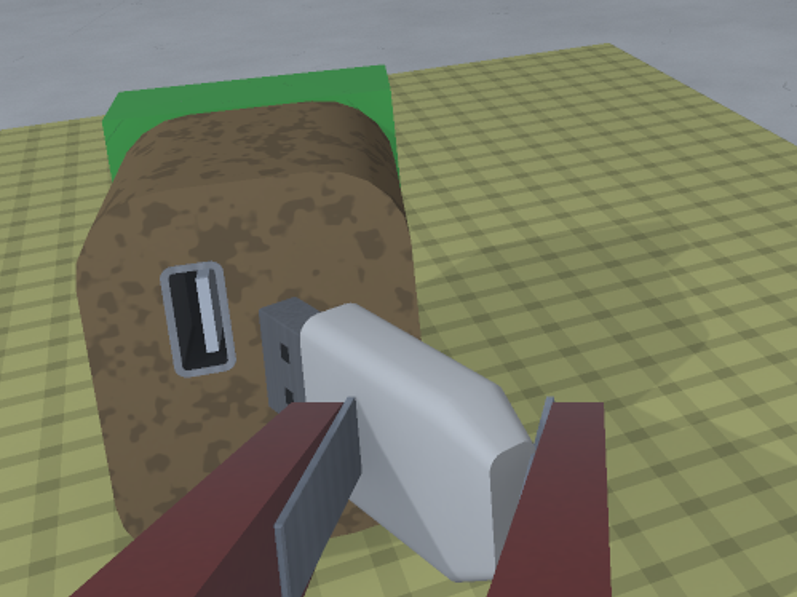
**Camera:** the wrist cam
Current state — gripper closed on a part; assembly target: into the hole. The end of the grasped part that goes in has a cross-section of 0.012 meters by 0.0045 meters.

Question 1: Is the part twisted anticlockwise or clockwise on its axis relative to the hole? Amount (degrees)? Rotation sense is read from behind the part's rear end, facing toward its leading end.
2° clockwise
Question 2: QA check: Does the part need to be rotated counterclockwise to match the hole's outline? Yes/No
Yes
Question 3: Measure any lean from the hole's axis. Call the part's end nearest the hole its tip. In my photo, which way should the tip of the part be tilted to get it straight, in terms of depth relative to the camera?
Toward the camera
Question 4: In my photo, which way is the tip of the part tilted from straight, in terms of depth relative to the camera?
Away from the camera
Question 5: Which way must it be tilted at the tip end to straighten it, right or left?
right
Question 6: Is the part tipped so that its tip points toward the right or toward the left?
Its tip points toward the left.
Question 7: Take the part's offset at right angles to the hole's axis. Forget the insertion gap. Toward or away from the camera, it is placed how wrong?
Too much toward the camera
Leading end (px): [282, 351]
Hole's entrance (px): [198, 319]
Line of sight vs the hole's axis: 25°
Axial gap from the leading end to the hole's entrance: 0.0118 m
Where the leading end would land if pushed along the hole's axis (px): [284, 306]
